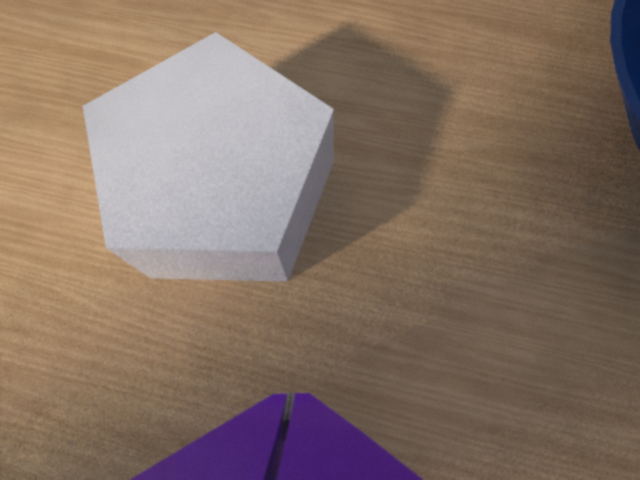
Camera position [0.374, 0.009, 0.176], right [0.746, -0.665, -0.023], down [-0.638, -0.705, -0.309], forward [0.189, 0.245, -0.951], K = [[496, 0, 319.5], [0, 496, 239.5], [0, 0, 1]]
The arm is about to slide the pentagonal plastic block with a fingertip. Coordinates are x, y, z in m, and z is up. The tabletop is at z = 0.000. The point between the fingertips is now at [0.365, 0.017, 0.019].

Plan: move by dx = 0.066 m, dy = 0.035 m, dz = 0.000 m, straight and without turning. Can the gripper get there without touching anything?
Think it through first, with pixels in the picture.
Path of the gripper's tip: [291, 402] to [371, 188]
Height above the table: 0.019 m to 0.019 m
Nothing is in the way.
Answer: Yes.

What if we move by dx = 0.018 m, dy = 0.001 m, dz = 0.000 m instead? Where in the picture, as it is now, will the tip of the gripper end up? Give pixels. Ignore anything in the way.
[332, 359]
